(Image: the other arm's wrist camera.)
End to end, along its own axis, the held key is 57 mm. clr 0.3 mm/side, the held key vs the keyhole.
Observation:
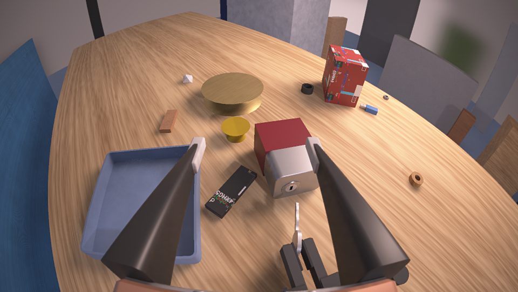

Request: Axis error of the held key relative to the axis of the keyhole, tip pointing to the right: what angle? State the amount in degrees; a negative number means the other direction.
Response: 20
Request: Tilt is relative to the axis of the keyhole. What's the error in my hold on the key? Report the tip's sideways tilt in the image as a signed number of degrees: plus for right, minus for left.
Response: 20°
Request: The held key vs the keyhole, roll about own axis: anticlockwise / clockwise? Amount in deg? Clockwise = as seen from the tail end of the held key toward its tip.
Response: Can't tell exactly from this view: probably between 38° clockwise and 28° anticlockwise. I'd look again from closer, or from another side.
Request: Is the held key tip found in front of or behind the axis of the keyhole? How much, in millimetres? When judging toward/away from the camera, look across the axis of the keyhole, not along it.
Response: Can't tell exactly from this view: probably between 6.0 mm in front and 5.0 mm behind. I'd look again from closer, or from another side.
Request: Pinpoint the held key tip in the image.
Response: [297, 203]
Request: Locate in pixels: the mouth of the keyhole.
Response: [291, 188]
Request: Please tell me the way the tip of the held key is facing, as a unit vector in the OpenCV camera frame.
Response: [0.11, -0.72, 0.68]
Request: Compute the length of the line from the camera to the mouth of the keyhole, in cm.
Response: 24.0 cm
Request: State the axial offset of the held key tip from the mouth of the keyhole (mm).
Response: 20.1 mm
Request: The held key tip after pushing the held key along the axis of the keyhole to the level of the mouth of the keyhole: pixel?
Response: [290, 187]
